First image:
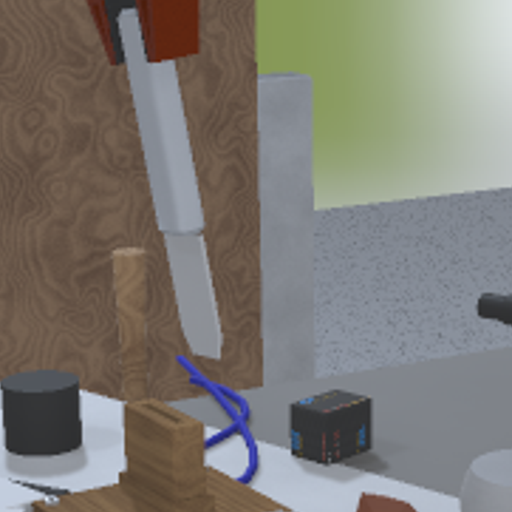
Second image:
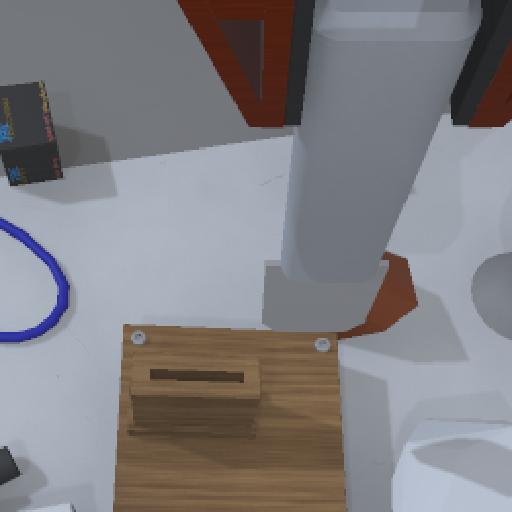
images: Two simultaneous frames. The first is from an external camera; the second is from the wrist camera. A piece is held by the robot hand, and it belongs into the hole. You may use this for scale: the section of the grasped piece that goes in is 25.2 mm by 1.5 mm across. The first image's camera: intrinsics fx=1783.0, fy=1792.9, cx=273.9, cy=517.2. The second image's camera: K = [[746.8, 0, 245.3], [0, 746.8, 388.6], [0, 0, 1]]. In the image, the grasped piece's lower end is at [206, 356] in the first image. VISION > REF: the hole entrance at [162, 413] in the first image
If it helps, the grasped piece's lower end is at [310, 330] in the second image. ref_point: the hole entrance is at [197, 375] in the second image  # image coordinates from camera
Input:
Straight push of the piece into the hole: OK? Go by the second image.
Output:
No. Tilt the piece's back end 4° right and 8° away from the camera, pivoting on its lower end. Move the piece 26 mm left and 10 mm towards the camera. Then guide it straight in.
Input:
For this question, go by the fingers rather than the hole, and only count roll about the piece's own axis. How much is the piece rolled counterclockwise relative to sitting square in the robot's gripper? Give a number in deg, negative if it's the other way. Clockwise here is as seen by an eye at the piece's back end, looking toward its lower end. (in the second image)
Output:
0
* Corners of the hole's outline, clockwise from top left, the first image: [140, 404], [149, 403], [185, 421], [176, 423]
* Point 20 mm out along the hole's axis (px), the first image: [160, 358]
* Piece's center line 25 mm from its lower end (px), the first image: [192, 284]
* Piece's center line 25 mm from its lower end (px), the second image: [319, 294]
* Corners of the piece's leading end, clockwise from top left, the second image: [276, 328], [344, 328], [344, 331], [276, 331]
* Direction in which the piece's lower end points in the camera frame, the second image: [0.00, 0.25, 0.97]
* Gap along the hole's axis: 27 mm
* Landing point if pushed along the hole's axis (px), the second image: [293, 369]
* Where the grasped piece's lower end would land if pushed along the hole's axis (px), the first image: [208, 431]
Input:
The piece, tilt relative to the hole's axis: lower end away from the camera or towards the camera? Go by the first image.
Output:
Towards
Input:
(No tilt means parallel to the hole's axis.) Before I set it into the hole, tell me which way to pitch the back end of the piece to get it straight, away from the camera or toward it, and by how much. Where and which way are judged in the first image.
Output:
Toward the camera by 2°
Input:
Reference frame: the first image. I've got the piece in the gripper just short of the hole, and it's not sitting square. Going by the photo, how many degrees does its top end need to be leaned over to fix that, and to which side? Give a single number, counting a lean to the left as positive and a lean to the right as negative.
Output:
-9°
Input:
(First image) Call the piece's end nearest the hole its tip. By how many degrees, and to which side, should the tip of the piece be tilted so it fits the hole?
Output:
9° to the left
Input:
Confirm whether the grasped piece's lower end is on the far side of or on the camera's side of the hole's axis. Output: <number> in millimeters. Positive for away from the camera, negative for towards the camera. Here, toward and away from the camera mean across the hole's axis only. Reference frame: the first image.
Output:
-23
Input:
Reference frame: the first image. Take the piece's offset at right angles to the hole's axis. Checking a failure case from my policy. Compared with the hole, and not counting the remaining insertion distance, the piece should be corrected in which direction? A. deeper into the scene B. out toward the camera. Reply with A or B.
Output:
A
